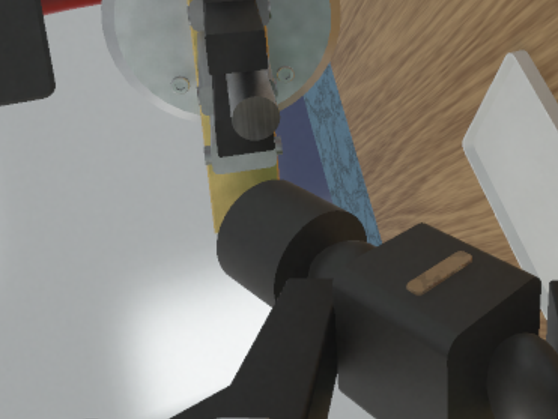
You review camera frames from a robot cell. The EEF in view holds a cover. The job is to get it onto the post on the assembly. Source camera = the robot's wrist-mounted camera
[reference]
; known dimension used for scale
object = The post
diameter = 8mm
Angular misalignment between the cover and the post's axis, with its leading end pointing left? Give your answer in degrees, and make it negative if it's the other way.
29
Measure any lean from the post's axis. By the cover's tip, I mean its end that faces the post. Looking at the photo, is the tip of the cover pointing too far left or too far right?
It's pointing too far left.
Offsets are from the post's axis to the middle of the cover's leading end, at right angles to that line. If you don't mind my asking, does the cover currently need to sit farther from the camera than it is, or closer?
closer
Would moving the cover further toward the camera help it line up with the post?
Yes
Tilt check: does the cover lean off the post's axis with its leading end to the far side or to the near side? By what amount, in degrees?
near side, 3 deg
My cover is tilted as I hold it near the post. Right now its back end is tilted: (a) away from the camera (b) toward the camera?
a
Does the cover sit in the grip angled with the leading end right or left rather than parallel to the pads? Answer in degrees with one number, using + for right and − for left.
-48
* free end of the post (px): [256, 118]
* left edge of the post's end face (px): [232, 123]
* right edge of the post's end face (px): [279, 113]
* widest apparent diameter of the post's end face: 49 px
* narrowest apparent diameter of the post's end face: 44 px
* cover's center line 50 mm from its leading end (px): [494, 372]
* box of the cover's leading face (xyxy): [215, 178, 307, 281]
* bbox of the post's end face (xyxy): [231, 96, 280, 140]
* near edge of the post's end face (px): [252, 96]
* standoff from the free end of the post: 5.8 mm
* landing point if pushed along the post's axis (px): [261, 214]
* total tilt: 29 deg
